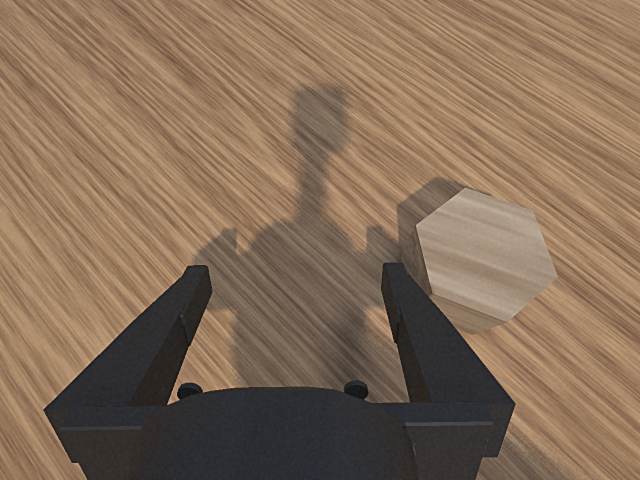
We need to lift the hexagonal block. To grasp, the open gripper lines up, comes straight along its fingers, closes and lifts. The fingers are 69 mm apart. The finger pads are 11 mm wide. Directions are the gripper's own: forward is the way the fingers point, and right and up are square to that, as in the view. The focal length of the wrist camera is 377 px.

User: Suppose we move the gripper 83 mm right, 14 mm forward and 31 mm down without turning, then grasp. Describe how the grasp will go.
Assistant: It slips out as the fingers close.
